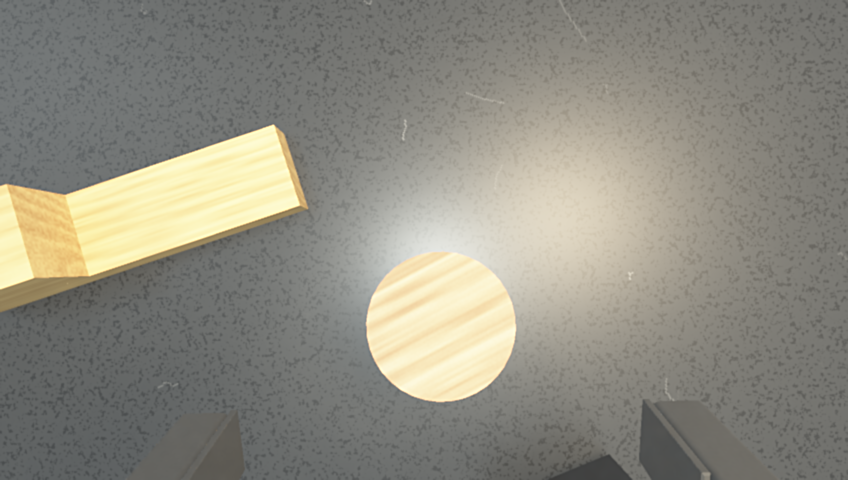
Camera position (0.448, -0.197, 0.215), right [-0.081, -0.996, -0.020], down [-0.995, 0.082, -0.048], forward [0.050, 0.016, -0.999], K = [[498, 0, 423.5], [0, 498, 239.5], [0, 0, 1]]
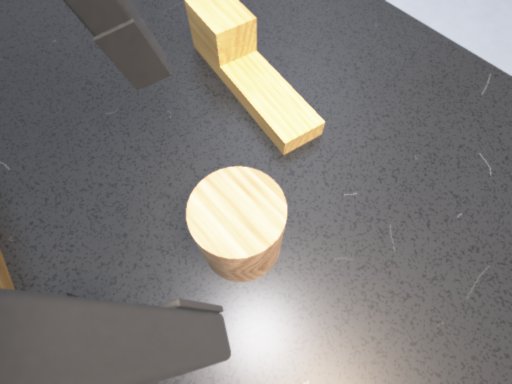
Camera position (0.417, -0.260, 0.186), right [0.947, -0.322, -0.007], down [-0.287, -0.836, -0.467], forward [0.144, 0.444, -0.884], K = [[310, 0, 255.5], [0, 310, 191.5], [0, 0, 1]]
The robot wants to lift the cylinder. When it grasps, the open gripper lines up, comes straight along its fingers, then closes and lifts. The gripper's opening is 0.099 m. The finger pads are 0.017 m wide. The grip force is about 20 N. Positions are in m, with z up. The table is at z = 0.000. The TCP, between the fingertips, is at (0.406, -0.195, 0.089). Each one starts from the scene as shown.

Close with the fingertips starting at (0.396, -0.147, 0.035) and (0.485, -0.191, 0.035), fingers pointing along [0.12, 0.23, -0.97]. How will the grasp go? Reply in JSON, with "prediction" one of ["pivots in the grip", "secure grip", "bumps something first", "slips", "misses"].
{"prediction": "slips"}

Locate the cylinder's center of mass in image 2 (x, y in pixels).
(239, 227)

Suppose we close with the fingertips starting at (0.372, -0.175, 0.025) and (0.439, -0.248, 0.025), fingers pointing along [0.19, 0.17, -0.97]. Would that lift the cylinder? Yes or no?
No

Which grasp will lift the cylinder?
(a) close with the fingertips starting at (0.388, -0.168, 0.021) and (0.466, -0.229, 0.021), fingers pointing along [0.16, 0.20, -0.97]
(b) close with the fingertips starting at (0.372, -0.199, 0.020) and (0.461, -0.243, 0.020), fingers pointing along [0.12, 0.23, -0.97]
(a)

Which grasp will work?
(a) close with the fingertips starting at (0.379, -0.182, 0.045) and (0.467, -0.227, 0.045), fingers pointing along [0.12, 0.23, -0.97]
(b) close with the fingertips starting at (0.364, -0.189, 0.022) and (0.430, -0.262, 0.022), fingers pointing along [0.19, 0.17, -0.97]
(a)

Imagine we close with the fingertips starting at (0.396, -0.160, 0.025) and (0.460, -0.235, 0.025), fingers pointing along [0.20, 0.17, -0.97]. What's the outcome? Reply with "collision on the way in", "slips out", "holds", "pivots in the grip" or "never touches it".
holds

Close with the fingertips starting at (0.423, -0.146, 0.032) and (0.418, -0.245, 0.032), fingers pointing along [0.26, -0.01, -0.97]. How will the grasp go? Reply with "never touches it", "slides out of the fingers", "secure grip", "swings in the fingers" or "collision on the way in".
secure grip

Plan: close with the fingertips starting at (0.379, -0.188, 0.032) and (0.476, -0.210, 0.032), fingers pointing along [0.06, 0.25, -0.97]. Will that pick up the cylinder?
Yes.

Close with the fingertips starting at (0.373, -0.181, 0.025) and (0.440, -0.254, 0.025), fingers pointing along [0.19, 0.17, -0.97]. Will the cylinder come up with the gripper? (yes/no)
no

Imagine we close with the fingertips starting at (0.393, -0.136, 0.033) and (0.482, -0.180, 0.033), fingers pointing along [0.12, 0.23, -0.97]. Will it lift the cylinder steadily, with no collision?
No

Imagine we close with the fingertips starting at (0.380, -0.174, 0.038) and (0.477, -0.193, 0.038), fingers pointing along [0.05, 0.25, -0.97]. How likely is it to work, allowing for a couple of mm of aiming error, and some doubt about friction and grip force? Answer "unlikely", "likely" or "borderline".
likely
